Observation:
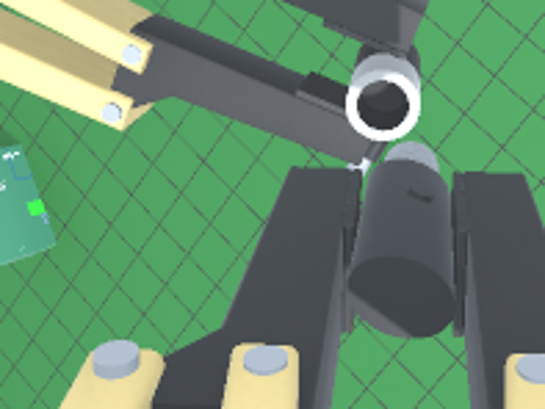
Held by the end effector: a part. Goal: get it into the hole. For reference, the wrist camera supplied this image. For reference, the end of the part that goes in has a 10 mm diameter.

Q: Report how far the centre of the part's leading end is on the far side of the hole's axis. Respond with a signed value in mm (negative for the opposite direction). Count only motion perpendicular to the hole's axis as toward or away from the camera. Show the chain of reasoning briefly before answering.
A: Tip at (410, 167), hole at (382, 105)
Gap along the axis ≈ 30.0 mm
Pushed straight in, it lands at (412, 113)
Its miss has a component of 5.5 px farther from the camera
Scale that way ≈ 4.52 px/mm
Offset = 5.5 / 4.52 = 1.2 mm
Answer: 1.2

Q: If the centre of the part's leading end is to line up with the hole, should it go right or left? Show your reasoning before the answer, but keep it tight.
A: Tip at (410, 167), hole at (382, 105)
Gap along the axis ≈ 30.0 mm
Pushed straight in, it lands at (412, 113)
Its miss has a component of 29.9 px right
Scale that way ≈ 4.75 px/mm
Offset = 29.9 / 4.75 = 6.3 mm
Answer: left

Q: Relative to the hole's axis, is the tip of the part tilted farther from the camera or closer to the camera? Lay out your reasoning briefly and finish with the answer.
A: Tip at (410, 167)
50 mm back along its center line: (401, 293)
If it were straight, that would be at (406, 311)
The difference has a component of 16.7 px closer to the camera
At about 6.94 px/mm, that's 16.7 / 6.94 = 2.4 mm
Its tail end leans asin(2.4 / 50) = 3° that way, so its tip points farther from the camera
Answer: farther
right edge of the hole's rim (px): (409, 107)
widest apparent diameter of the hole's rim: 53 px
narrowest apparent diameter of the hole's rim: 50 px
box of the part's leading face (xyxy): [384, 141, 437, 192]
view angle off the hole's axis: 18°
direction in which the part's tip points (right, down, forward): [0.04, -0.18, 0.98]
